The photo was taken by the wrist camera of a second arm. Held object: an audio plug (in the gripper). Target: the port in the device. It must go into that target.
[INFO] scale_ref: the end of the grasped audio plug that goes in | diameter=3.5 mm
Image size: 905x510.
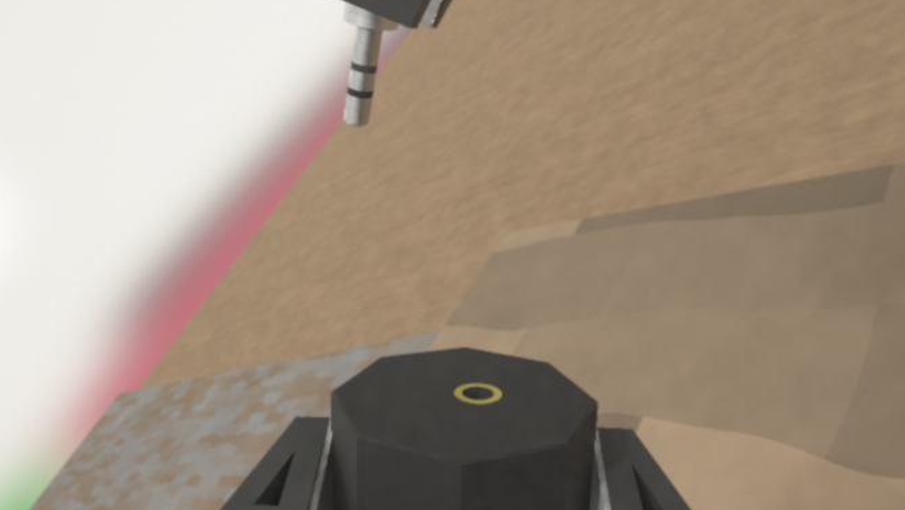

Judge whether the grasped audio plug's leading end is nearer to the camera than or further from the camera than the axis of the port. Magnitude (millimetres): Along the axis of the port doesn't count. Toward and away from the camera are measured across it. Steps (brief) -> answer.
Leading end at (355, 123), port at (478, 393)
Gap along the axis ≈ 29.6 mm
Pushed straight in, it lands at (356, 325)
Its miss has a component of 66.5 px further from the camera
Scale that way ≈ 2.84 px/mm
Offset = 66.5 / 2.84 = 23.4 mm
Final answer: 23.4 mm further
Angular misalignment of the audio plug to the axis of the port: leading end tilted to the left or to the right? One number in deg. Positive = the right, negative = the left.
-9
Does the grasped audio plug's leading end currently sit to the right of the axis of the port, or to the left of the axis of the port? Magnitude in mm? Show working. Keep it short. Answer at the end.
Leading end at (355, 123), port at (478, 393)
Gap along the axis ≈ 29.6 mm
Pushed straight in, it lands at (356, 325)
Its miss has a component of 121.5 px to the left
Scale that way ≈ 7.49 px/mm
Offset = 121.5 / 7.49 = 16.2 mm
Final answer: 16.2 mm left
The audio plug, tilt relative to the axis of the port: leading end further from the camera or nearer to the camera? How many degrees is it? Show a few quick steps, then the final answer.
If it were straight, the audio plug would be seen about 83° from end-on
It's seen about 73° from end-on
Its tail end leans 83 - 73 = 10° nearer to the camera, so its leading end points further from the camera
Final answer: 10° further
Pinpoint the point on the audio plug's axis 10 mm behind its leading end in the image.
(366, 53)
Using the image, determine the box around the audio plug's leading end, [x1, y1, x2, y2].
[346, 121, 364, 126]
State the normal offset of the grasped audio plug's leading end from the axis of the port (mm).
28.5
